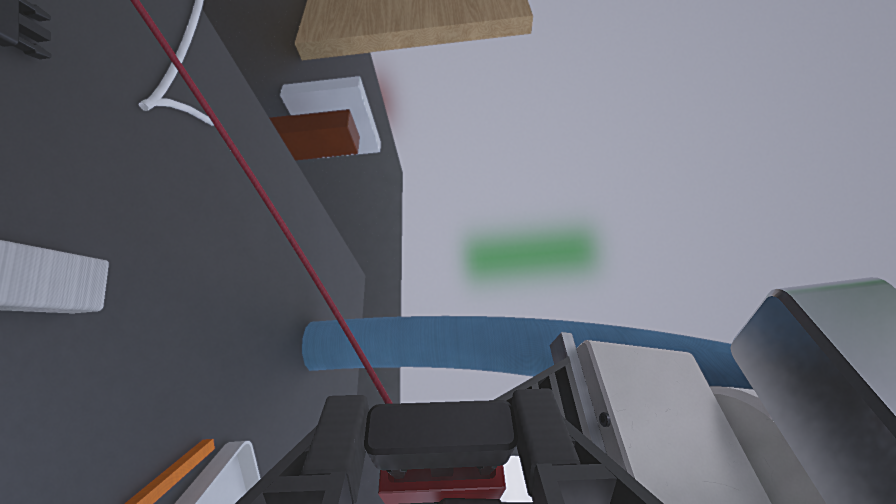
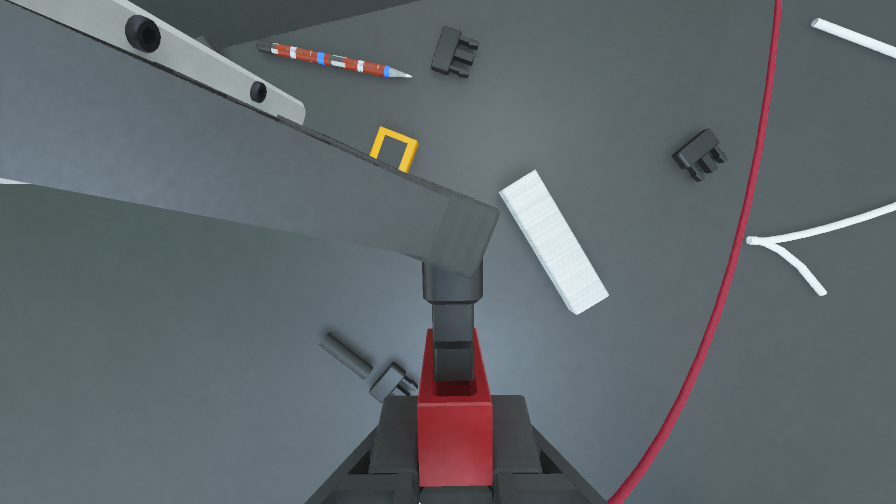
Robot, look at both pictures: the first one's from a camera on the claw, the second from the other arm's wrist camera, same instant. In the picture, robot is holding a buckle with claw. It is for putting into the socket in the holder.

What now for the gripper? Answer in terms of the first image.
It's lined up and straight, so push it straight in.
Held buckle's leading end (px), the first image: [441, 461]
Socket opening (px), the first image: [442, 463]
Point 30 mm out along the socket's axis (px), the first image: [441, 429]
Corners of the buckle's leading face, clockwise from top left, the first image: [395, 448], [487, 444], [490, 475], [393, 479]
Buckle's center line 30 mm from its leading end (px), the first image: [441, 426]
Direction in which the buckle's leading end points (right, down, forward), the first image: [-0.01, 0.69, 0.73]
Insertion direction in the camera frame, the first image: [-0.01, 0.69, 0.73]
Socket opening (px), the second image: [452, 357]
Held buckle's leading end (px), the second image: [452, 349]
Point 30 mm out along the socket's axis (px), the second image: [450, 227]
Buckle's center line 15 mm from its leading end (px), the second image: [451, 286]
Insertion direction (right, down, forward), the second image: [0.02, 0.98, 0.18]
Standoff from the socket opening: 2 mm
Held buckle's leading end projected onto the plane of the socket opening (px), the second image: [452, 357]
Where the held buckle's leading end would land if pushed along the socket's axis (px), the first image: [442, 463]

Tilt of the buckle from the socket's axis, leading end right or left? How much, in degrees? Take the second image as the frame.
0°
